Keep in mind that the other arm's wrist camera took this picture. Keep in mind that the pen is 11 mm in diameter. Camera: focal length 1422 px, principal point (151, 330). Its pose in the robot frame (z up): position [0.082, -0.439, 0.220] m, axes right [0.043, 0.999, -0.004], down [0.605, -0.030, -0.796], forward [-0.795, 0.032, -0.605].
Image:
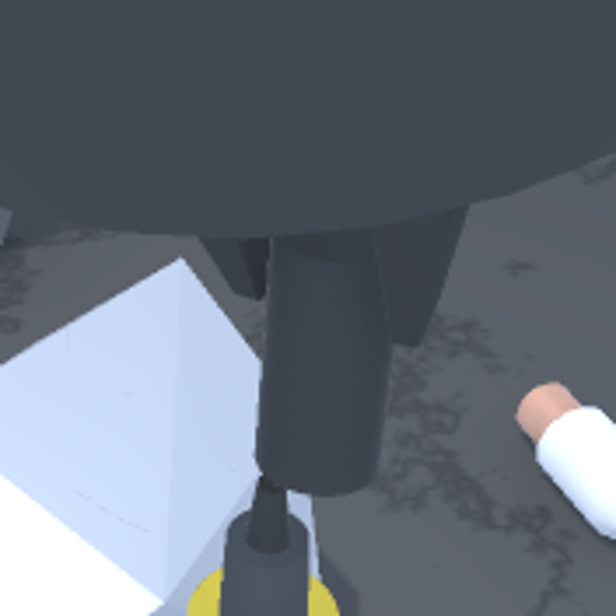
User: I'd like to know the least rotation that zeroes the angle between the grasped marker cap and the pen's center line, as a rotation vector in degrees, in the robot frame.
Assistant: [2, 7, 0]
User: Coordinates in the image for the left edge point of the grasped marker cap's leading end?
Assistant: (254, 454)
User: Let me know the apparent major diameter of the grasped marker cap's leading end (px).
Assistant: 126
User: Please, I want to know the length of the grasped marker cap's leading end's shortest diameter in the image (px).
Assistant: 72
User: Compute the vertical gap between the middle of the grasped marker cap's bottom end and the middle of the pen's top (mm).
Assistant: 3.0
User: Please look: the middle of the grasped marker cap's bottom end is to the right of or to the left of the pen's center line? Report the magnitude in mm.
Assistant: 4.9 mm right
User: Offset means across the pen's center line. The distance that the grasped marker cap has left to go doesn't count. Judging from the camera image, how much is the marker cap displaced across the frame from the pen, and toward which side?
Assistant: 4.9 mm toward the right
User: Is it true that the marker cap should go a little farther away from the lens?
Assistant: No
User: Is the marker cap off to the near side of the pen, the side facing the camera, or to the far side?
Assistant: far
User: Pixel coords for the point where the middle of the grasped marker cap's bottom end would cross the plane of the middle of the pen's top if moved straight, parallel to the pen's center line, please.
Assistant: (315, 480)
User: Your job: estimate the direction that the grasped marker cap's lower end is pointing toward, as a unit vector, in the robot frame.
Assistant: [0.12, -0.03, -0.99]
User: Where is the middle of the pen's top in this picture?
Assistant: (271, 483)
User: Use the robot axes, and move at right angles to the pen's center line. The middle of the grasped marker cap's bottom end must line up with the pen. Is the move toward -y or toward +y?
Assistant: -y
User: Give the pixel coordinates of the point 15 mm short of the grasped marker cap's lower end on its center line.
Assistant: (328, 346)
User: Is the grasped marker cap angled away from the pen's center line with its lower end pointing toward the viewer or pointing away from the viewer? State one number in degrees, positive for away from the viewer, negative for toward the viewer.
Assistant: -7
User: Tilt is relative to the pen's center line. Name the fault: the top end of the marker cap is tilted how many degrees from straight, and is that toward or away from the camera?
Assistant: 7 degrees away from the camera
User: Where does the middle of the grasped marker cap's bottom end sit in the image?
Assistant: (317, 460)
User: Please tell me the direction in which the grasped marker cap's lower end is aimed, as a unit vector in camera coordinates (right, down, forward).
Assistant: [-0.02, 0.87, 0.50]
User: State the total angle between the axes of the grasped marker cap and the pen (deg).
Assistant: 7
